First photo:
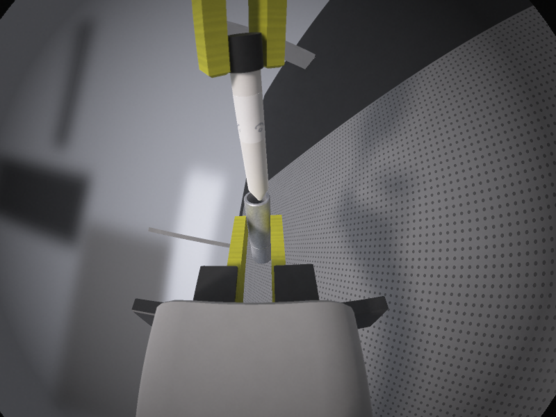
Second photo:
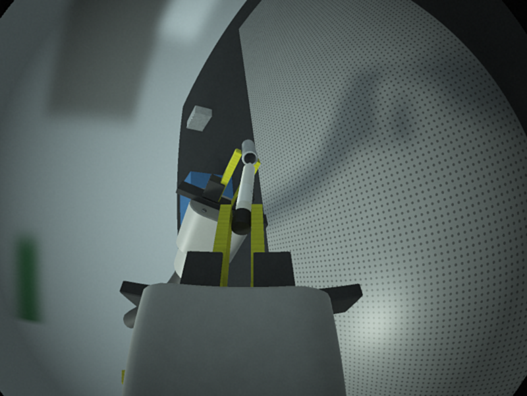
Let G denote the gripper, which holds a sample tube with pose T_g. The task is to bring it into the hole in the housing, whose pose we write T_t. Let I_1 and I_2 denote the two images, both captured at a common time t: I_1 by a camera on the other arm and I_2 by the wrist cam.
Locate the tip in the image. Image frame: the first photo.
(259, 198)

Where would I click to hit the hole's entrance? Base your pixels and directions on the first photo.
(256, 197)

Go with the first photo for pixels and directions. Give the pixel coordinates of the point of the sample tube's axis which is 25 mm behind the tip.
(254, 157)

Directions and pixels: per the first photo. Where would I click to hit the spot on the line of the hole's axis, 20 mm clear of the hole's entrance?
(253, 161)

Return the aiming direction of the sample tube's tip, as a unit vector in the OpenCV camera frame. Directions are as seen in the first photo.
[0.03, 0.58, 0.82]

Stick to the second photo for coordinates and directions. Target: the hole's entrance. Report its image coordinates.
(250, 158)

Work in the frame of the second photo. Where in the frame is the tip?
(250, 163)

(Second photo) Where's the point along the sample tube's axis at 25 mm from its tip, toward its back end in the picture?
(247, 180)

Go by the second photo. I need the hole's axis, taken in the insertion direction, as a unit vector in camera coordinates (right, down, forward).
[-0.08, -0.50, 0.86]

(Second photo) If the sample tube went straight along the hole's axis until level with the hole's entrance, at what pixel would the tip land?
(249, 163)

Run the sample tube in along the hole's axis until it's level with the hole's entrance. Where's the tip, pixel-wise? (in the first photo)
(260, 201)

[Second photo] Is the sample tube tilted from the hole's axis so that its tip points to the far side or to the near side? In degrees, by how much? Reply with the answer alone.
10 deg to the near side

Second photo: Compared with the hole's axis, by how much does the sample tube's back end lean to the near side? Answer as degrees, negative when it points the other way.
-10

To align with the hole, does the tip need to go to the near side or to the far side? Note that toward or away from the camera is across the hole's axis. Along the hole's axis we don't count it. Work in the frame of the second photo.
Near side

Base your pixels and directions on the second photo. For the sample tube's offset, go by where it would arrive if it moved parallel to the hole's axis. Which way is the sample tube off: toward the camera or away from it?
Away from the camera, 4.0 mm.

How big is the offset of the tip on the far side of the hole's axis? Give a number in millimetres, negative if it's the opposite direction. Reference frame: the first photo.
-3.8

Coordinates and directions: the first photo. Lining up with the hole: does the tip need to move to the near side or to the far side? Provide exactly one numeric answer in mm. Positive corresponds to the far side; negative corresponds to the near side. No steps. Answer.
3.8

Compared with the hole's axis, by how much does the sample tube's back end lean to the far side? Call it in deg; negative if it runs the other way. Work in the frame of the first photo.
-12

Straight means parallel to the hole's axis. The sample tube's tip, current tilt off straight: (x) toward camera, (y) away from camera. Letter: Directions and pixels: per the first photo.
y

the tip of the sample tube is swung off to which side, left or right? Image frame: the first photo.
right

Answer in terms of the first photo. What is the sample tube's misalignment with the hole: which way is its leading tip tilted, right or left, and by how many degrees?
Right, 2 degrees
